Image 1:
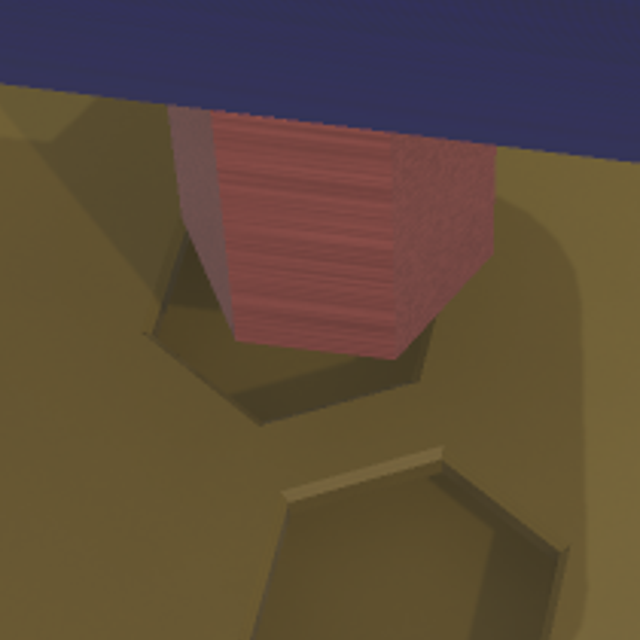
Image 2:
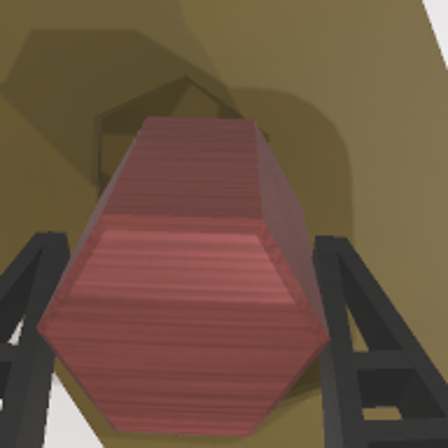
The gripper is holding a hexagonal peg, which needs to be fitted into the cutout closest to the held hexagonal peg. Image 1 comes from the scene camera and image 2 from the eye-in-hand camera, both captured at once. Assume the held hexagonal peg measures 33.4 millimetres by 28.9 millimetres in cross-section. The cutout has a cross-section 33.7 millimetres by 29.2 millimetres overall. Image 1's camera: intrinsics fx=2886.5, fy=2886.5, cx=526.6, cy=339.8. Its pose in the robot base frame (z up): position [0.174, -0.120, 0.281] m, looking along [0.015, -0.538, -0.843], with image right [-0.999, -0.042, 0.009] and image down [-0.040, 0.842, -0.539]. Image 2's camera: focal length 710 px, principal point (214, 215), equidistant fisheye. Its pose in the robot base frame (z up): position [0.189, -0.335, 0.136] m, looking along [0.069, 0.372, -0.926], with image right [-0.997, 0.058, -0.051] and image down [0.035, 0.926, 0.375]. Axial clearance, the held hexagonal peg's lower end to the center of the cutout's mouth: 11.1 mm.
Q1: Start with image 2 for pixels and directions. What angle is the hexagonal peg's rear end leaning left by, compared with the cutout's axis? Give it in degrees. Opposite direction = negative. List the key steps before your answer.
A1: Leading end at (199, 201)
30 mm back along its center line: (187, 288)
If it were straight, that would be at (183, 286)
The difference has a component of 4.9 px right
At about 7.96 px/mm, that's 4.9 / 7.96 = 0.6 mm
Its rear end leans asin(0.6 / 30) = 1° that way, so its leading end points left
Answer: -1
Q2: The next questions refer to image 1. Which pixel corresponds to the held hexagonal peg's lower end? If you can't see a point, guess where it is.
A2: (337, 242)
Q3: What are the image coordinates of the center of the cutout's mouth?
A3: (299, 288)
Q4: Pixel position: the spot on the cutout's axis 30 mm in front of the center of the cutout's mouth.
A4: (282, 125)
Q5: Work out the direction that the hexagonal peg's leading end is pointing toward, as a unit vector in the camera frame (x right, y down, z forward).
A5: [-0.03, 0.53, 0.85]
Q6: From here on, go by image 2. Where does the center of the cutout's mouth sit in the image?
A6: (176, 173)
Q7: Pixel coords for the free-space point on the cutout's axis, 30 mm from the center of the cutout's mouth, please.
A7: (155, 242)
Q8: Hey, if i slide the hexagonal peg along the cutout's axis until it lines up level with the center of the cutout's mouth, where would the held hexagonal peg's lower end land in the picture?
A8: (204, 179)
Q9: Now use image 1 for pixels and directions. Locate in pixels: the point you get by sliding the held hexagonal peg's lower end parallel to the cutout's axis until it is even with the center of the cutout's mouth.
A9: (342, 299)
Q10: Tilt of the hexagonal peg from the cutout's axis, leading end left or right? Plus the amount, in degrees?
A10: left, 1 deg
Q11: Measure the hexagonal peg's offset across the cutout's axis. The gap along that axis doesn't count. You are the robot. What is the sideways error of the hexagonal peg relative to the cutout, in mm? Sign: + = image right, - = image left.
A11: +4.6 mm
